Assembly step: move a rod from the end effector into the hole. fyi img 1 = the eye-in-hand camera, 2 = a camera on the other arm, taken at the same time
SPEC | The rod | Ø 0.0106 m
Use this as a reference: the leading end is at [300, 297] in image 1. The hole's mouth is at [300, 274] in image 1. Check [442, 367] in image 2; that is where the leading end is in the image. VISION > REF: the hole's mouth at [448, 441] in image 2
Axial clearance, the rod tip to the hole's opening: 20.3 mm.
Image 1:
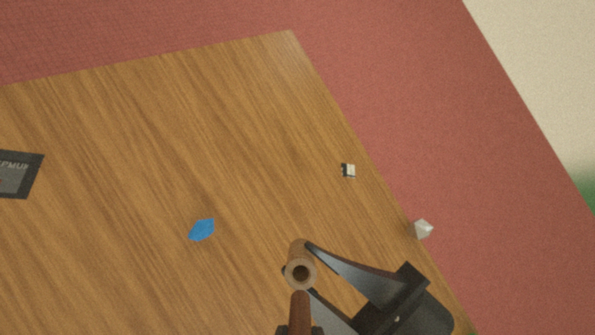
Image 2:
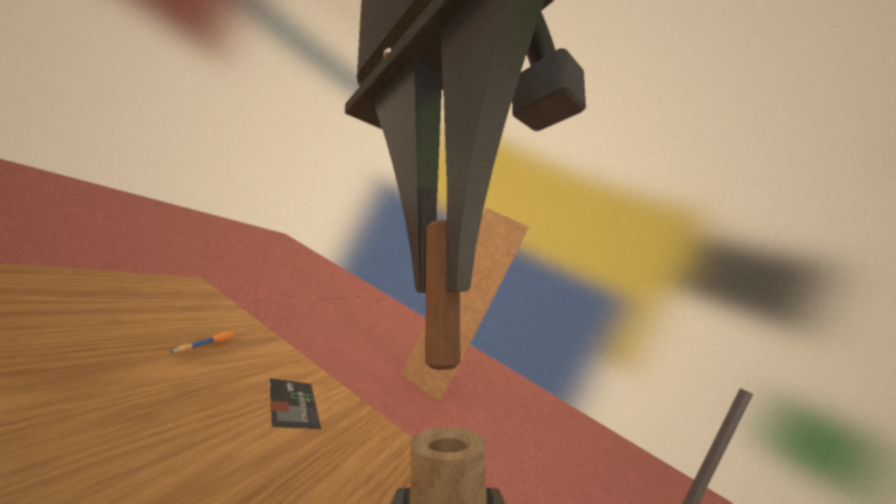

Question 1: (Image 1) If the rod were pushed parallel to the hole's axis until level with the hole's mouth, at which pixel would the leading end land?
[300, 277]
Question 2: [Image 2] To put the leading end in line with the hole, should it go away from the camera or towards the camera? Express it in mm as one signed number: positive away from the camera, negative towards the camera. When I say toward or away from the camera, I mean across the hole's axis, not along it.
1
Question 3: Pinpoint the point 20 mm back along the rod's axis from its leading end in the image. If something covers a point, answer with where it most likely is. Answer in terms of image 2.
[442, 298]
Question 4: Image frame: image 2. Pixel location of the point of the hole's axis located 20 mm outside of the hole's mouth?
[448, 367]
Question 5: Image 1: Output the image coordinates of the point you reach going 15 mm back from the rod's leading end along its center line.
[299, 317]
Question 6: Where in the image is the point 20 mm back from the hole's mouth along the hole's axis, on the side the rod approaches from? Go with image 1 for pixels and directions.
[300, 293]
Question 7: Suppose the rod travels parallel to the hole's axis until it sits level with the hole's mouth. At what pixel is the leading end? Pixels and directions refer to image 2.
[442, 443]
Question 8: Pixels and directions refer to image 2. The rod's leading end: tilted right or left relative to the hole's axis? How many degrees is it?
0 deg
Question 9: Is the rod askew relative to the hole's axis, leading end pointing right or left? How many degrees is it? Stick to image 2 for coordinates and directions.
0 deg
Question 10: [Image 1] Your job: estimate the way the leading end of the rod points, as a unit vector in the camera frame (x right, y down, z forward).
[0.02, 0.01, 1.00]
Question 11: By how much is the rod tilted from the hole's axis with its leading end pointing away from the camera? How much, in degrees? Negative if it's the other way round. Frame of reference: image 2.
0
